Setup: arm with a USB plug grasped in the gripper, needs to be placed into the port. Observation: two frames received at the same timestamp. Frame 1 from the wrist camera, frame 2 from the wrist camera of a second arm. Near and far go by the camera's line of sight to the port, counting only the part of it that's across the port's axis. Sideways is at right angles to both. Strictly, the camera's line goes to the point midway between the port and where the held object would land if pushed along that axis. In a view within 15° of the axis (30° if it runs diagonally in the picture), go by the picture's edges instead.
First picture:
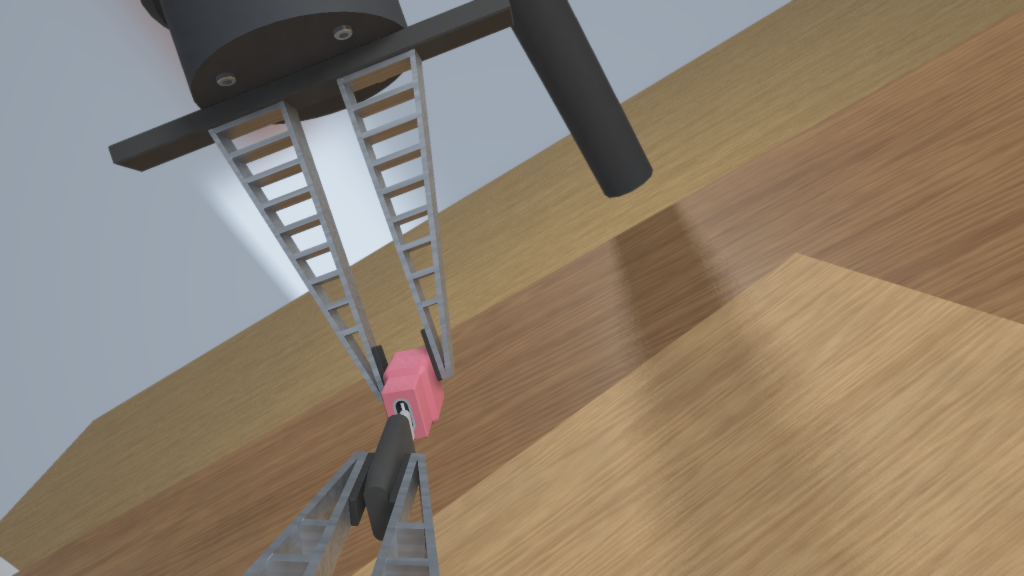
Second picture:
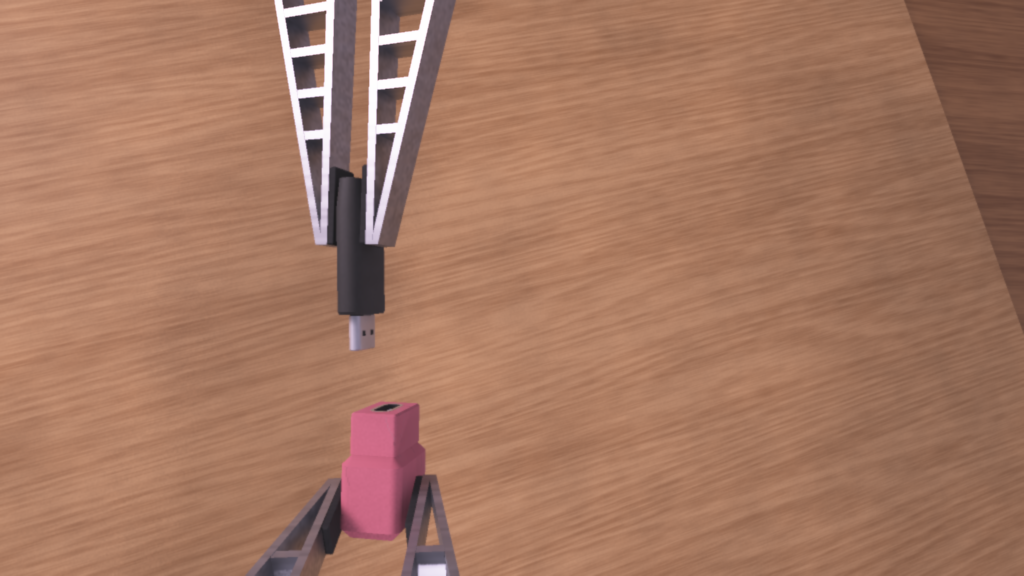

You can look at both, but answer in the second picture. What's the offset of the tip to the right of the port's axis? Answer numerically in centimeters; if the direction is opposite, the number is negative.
-0.5

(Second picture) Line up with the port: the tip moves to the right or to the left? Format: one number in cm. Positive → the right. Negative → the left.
0.5

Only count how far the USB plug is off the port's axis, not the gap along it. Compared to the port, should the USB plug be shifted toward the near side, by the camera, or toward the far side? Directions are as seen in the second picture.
Toward the far side, 2 mm.

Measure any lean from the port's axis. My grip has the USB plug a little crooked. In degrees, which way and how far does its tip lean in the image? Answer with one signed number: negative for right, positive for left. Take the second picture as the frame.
-2.0°

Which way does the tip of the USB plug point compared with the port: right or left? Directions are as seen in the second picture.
Right

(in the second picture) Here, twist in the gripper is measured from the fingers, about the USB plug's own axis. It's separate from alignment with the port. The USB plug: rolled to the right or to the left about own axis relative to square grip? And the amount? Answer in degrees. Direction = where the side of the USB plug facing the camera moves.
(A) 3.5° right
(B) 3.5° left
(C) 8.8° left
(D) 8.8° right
D
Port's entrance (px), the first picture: (404, 415)
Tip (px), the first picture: (407, 424)
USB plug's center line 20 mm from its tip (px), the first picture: (392, 473)
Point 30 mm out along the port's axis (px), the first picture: (378, 487)
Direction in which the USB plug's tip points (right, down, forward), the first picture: [-0.01, -0.30, 0.96]
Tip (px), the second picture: (362, 349)
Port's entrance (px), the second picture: (387, 407)
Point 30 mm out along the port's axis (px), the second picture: (390, 261)
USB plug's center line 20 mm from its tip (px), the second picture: (361, 249)
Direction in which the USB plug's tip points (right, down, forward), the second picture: [0.01, 1.00, -0.02]
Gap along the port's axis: 1.2 cm
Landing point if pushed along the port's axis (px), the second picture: (361, 409)
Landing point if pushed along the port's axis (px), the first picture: (415, 400)

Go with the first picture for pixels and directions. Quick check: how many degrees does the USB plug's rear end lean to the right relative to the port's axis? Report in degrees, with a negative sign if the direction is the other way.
1.1

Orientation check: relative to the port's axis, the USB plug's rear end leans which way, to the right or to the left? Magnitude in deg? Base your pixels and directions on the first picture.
1.1° right
